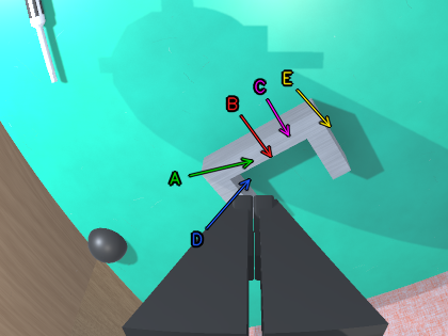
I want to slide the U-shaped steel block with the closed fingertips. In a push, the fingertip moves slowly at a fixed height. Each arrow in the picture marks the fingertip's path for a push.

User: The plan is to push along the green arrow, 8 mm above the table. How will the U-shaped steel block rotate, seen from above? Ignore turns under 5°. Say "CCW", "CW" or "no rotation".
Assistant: no rotation
